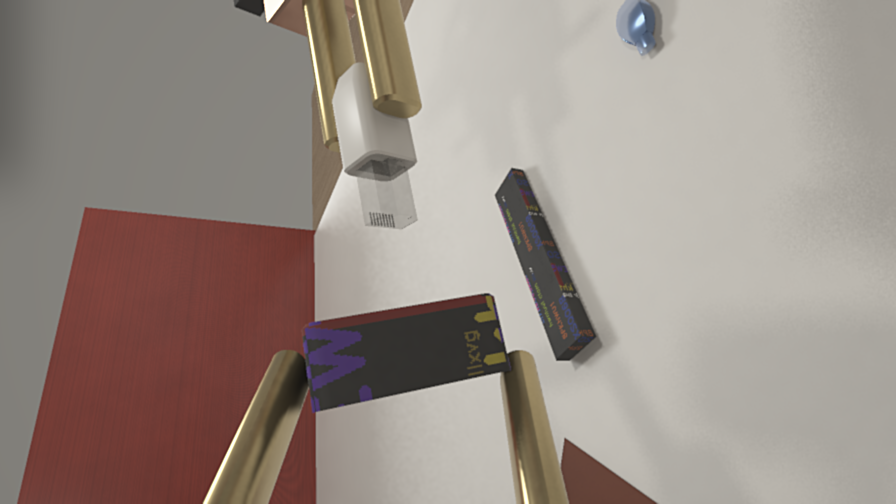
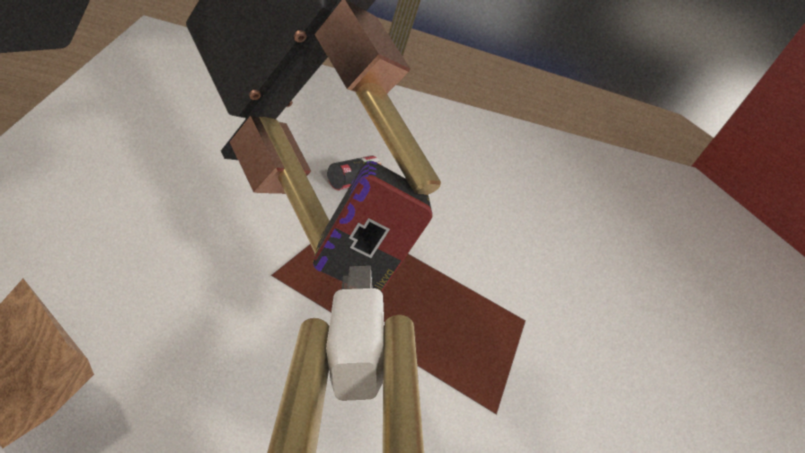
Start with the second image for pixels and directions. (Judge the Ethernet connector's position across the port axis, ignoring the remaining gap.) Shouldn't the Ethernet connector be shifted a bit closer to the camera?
Yes
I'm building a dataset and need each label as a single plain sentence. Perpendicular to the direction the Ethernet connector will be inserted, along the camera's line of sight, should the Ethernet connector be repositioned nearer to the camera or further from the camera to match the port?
It should be repositioned nearer to the camera.
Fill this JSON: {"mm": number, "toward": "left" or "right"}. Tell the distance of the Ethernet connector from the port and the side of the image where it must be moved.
{"mm": 1.8, "toward": "right"}
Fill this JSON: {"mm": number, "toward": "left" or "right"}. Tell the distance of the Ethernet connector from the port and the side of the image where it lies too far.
{"mm": 1.8, "toward": "left"}
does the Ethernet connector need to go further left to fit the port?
no
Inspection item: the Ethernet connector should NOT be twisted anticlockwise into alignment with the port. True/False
True
